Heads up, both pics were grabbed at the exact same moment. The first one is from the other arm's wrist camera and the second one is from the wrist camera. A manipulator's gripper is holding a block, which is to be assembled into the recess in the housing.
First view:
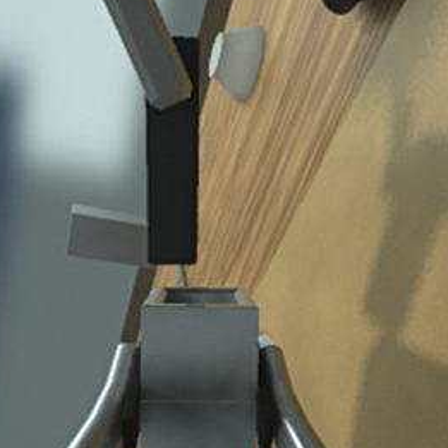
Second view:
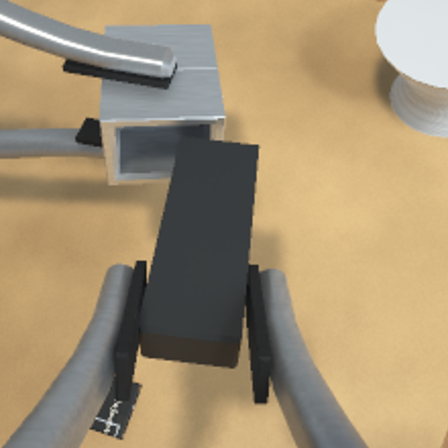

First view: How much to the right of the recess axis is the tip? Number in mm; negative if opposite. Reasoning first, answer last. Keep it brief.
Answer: Tip at (174, 255), recess at (200, 295)
Gap along the axis ≈ 8.8 mm
Pushed straight in, it lands at (174, 287)
Its miss has a component of 26.6 px to the left
Scale that way ≈ 3.82 px/mm
Offset = 26.6 / 3.82 = 7.0 mm
Answer: -7.0

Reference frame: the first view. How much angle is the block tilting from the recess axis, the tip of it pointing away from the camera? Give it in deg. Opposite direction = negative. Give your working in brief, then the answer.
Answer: If it were straight, the block would be seen about 86° from end-on
It's seen about 74° from end-on
Its rear end leans 86 - 74 = 12° nearer to the camera, so its tip points further from the camera
Answer: 12

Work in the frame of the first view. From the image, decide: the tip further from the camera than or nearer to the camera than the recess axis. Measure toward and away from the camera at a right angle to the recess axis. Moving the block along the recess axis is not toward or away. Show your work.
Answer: The first view: tip at (174, 255), recess at (200, 295)
The second view: tip at (219, 155), recess at (164, 153)
Let g be the gap along the axis, d the offset away from the first view's camera, and s the offset to the right in the first view
s ≈ -7.0 mm
In the first view it looks 10.7 mm out along the axis: 0.99 g + 0.14 d = 10.7
In the second view it looks 14.2 mm across the axis (right is positive): 1.0 d + 0.01 s = 14.2
Solving: g = 8.8 mm, d = 14.3 mm
Answer: Further
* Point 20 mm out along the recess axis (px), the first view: (202, 214)
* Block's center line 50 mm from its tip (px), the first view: (174, 60)
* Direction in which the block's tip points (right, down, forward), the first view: [-0.02, 0.96, 0.28]
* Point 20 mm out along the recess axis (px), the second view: (166, 209)
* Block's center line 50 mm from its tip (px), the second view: (191, 331)
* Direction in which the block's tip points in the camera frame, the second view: [0.10, -0.71, 0.69]
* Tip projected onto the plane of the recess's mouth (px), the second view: (215, 132)
